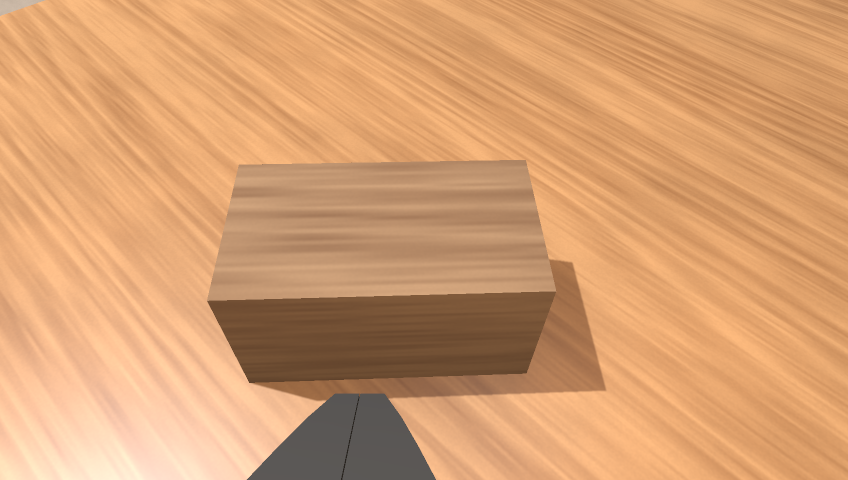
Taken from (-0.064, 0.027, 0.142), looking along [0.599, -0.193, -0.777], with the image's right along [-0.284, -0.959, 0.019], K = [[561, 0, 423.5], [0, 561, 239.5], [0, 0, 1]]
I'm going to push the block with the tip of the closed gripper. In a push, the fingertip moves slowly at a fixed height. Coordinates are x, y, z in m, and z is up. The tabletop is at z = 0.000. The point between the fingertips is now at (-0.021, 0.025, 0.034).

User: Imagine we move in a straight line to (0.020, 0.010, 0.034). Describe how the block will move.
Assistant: It slides along with almost no turn.

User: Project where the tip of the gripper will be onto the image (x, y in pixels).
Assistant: (383, 249)

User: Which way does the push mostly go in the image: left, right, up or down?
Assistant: up

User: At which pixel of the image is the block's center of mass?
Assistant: (386, 272)
